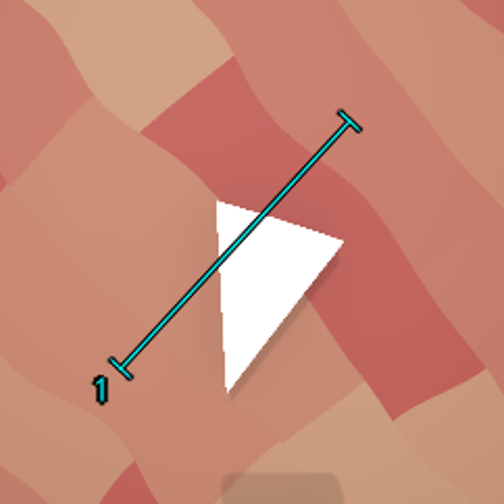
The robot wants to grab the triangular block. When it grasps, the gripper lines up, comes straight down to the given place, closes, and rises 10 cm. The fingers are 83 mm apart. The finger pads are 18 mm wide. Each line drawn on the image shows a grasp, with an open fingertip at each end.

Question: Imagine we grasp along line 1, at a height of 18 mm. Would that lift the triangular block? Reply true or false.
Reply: false
